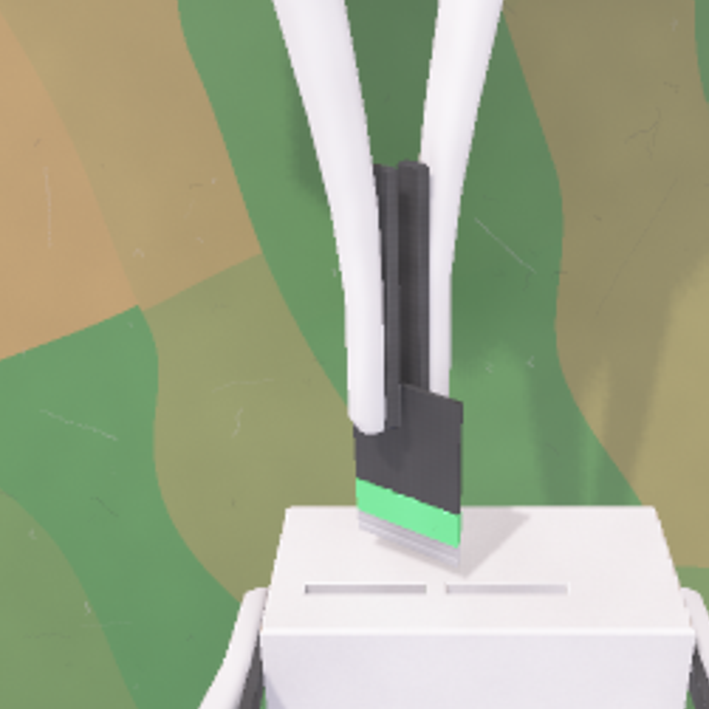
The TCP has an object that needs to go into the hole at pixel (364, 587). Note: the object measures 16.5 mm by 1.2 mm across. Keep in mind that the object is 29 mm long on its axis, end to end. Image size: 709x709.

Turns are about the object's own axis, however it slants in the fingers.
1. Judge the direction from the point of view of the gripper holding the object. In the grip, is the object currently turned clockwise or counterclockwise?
counterclockwise

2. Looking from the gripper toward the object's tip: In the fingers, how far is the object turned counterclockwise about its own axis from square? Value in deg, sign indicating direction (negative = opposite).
24
